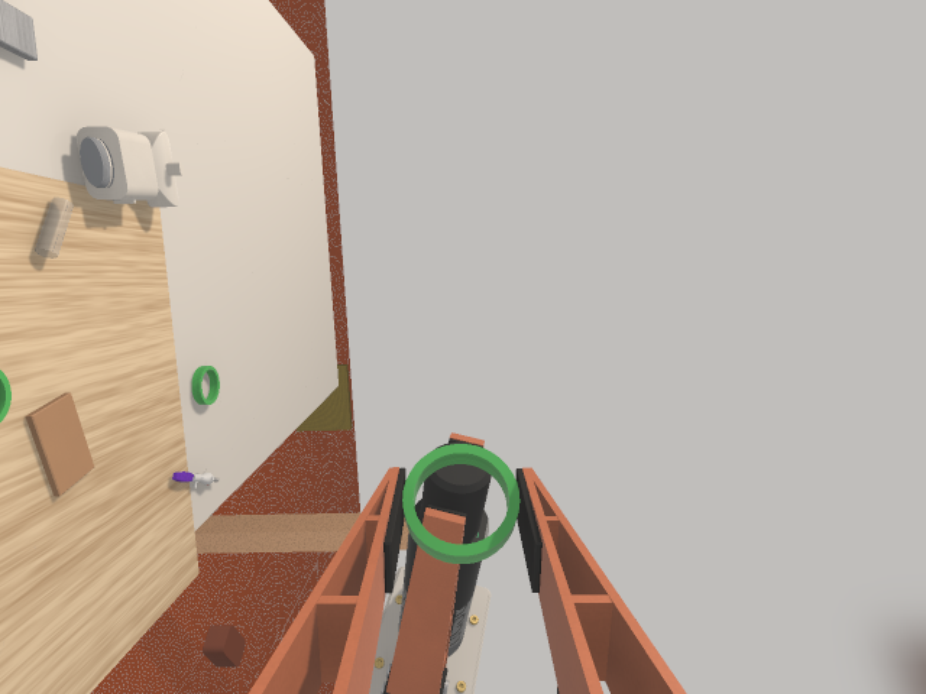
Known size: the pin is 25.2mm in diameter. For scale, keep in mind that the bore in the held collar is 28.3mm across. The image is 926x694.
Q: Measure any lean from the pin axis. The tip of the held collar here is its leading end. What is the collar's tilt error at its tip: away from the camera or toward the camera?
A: The tip is off by 16° away from the camera.
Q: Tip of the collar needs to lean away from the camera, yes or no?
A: No
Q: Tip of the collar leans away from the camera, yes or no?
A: Yes
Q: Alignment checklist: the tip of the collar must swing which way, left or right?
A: left
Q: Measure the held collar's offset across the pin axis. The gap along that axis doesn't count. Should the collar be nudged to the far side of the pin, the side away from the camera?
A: Yes
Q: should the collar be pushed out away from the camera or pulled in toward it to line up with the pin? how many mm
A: pushed out away from the camera, 32.4 mm
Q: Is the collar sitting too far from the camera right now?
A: No
